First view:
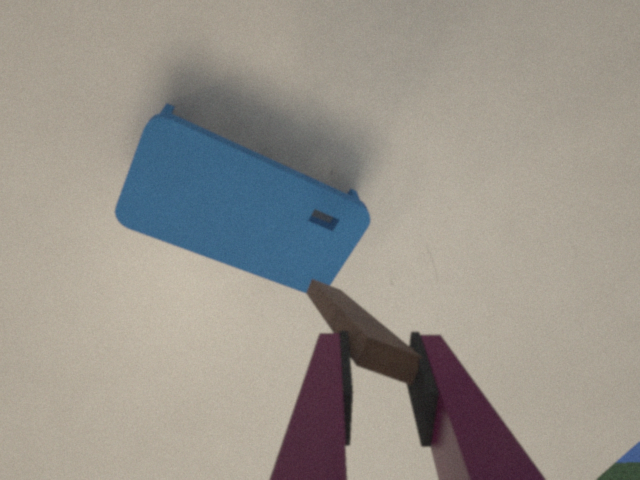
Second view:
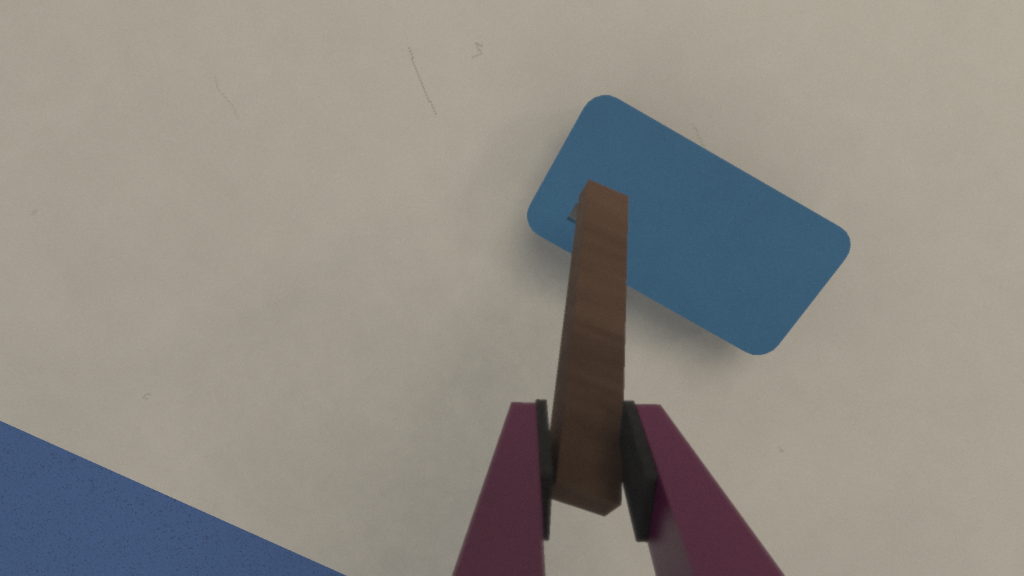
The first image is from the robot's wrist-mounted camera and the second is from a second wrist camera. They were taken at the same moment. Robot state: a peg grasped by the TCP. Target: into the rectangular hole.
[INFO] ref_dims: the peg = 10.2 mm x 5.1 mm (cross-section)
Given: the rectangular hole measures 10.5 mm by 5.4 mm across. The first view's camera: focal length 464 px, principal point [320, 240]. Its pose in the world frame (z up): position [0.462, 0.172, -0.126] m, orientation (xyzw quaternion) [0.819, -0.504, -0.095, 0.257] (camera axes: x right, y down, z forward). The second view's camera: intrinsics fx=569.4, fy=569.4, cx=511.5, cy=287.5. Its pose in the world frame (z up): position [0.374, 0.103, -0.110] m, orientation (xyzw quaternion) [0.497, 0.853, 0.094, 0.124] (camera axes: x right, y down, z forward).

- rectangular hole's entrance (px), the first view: [323, 220]
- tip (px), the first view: [323, 291]
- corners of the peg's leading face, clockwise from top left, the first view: [311, 278], [340, 289], [335, 304], [306, 293]
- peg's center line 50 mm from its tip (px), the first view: [357, 327]
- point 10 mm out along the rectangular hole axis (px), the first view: [327, 234]
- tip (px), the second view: [603, 195]
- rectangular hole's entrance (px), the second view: [587, 220]
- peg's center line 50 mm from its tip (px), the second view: [591, 366]
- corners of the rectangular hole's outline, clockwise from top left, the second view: [575, 202], [607, 220], [598, 237], [566, 219]
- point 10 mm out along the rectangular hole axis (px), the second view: [587, 226]
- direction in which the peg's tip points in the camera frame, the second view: [0.16, -0.70, 0.69]
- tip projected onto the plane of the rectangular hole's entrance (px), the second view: [600, 182]
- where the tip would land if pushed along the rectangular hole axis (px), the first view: [315, 245]
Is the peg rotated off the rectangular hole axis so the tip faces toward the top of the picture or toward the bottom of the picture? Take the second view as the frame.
up
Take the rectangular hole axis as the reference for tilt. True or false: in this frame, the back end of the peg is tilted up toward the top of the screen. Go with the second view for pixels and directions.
False
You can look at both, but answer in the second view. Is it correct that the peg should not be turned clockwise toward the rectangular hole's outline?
No
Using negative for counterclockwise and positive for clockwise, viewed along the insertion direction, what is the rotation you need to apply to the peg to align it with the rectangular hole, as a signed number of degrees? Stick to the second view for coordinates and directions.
+3°
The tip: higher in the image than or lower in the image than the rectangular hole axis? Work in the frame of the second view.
higher
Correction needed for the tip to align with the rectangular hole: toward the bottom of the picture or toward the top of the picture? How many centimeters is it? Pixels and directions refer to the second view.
down, 1.1 cm
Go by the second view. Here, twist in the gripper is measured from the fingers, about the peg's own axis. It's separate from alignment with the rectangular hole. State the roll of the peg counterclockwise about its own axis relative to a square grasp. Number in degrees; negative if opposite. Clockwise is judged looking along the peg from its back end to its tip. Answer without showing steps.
-21
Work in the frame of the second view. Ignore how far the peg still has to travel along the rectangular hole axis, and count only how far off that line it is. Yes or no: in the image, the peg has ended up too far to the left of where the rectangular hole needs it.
No
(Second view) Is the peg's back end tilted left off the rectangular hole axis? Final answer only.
yes
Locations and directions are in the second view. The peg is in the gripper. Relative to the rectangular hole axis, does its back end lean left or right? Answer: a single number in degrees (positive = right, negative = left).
-3
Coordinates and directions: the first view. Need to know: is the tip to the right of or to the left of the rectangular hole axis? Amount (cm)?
left, 0.5 cm
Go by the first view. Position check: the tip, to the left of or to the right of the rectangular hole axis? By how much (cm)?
left, 0.5 cm
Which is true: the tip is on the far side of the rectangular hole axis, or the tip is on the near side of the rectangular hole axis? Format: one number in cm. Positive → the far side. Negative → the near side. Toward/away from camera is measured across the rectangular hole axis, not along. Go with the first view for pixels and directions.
1.0
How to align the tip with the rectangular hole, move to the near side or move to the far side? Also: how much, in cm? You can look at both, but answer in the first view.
near side, 1.0 cm
